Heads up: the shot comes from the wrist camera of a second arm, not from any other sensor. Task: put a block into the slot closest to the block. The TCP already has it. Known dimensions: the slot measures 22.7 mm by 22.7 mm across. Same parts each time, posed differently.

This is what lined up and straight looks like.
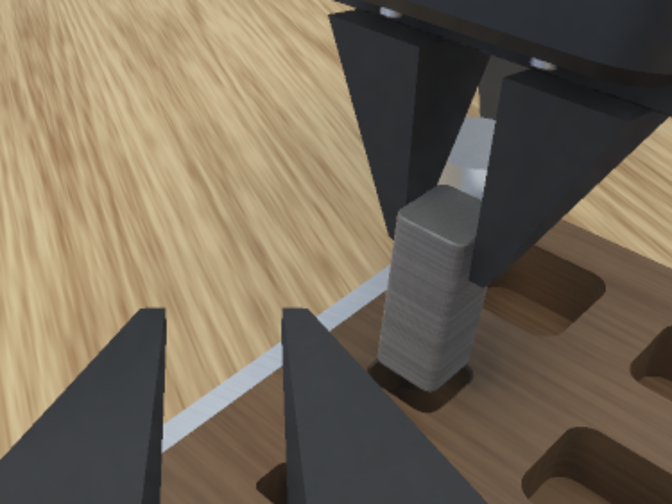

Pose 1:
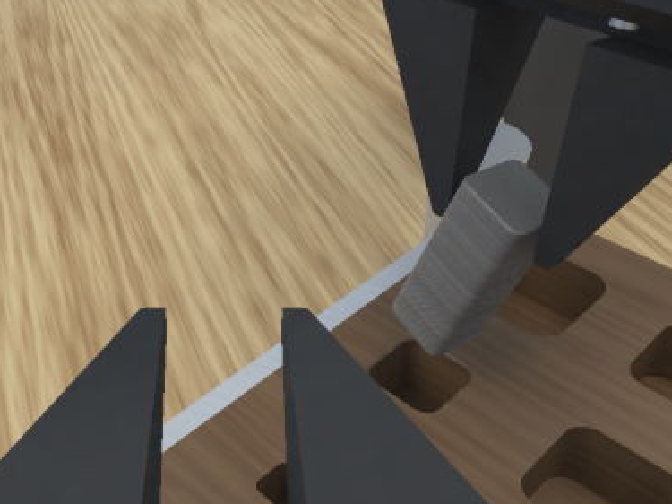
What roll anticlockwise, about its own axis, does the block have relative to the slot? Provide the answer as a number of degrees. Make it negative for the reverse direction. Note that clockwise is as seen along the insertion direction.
-10

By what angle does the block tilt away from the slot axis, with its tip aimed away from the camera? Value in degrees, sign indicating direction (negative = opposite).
7

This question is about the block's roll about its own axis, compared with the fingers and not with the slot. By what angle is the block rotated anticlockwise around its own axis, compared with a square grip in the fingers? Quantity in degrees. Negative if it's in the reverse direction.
-10
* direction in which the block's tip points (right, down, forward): [-0.17, 0.58, 0.80]
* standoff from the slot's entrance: 14.5 mm

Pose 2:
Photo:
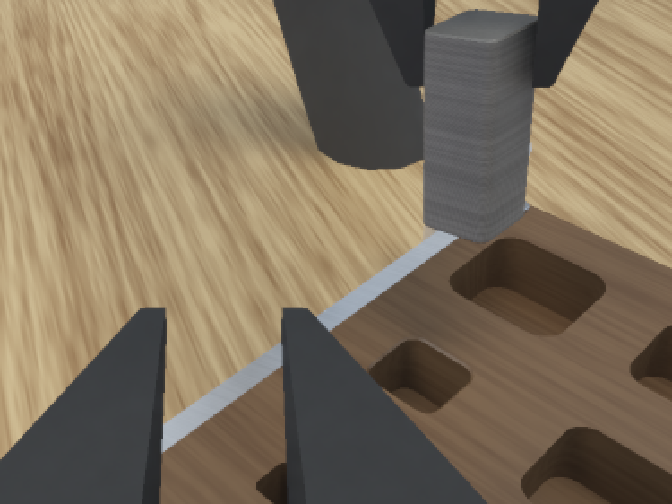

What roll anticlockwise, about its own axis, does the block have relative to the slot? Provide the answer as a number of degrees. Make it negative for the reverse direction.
-1

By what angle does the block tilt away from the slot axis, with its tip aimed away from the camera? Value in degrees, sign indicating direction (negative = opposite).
-5

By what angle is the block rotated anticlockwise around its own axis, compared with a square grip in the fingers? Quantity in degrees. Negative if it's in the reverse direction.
-25
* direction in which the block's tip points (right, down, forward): [0.14, 0.81, 0.57]
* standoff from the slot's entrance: 43.1 mm

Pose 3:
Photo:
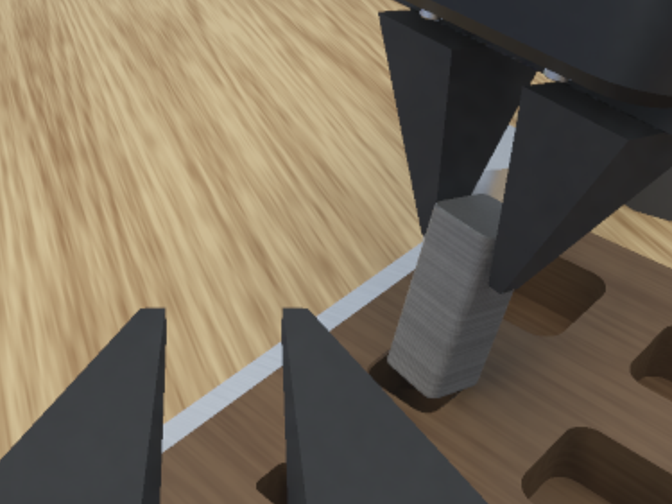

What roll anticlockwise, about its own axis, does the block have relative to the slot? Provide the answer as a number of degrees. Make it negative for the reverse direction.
-12

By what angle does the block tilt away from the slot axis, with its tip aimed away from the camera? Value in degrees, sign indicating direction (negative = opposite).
-10

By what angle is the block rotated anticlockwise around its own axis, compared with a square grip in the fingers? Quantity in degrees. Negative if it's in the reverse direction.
0
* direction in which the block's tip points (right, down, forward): [-0.13, 0.81, 0.57]
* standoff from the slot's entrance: 2.9 mm

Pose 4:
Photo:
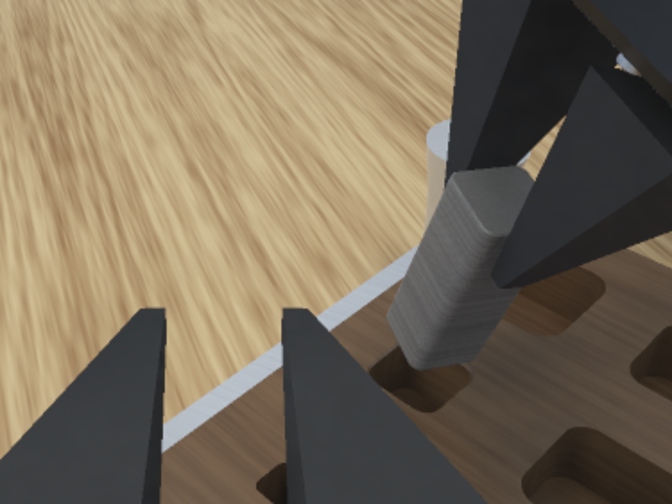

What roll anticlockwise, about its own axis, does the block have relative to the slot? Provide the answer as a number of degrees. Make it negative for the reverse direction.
-26

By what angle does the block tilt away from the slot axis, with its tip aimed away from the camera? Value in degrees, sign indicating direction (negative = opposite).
6

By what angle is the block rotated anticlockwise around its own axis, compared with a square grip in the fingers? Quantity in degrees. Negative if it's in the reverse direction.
0
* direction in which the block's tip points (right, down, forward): [-0.13, 0.61, 0.78]
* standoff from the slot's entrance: 19.9 mm
